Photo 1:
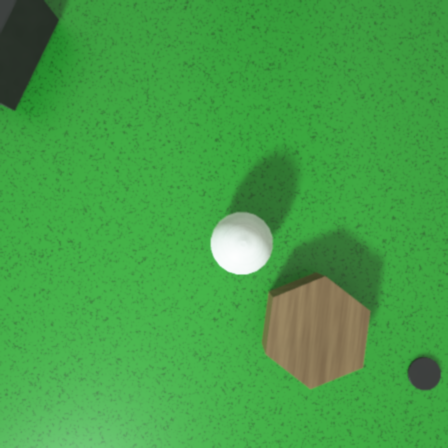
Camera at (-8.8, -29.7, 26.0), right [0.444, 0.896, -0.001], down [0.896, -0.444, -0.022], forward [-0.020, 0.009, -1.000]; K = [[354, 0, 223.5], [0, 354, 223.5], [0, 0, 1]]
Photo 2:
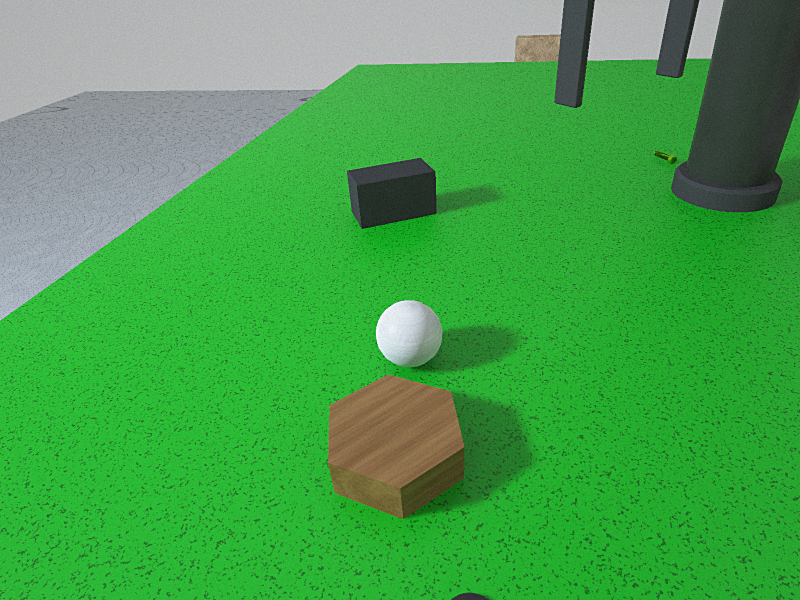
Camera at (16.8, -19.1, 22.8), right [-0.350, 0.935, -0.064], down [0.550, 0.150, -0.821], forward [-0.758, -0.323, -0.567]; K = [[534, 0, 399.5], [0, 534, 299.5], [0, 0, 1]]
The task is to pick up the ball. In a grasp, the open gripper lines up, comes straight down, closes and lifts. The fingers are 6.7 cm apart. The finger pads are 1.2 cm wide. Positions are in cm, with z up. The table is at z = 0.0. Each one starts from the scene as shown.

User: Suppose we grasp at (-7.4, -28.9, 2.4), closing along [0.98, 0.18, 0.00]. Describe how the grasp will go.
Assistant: It's held firmly, and lifts cleanly.

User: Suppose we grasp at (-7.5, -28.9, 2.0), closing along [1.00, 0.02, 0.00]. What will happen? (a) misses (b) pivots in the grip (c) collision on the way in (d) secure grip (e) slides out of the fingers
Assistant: d

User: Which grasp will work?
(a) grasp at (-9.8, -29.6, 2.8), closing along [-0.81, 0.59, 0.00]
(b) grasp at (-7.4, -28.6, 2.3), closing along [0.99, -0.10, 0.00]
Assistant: (b)
